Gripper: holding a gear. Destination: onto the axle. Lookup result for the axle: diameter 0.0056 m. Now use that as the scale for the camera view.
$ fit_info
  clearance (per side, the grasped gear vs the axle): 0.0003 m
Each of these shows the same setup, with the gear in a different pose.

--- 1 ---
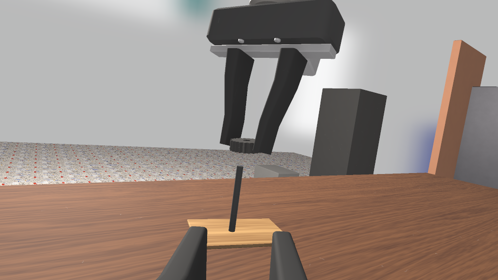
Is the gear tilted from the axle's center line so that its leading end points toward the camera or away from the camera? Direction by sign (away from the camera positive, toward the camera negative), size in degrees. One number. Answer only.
3
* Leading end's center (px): (246, 150)
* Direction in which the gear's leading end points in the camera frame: [-0.06, 0.99, 0.15]

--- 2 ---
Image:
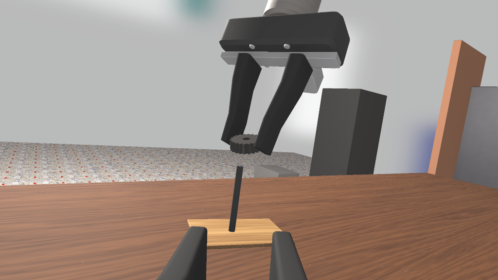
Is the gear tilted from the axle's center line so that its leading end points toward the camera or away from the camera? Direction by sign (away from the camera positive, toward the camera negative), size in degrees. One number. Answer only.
13
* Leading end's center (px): (246, 148)
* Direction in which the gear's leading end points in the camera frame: [0.02, 0.95, 0.32]

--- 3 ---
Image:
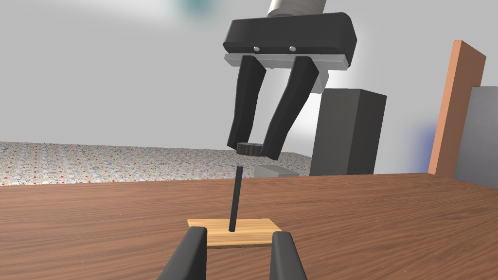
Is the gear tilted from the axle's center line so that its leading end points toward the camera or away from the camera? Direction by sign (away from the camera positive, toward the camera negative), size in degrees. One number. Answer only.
-2
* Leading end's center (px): (253, 154)
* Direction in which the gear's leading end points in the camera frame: [-0.08, 0.99, 0.07]
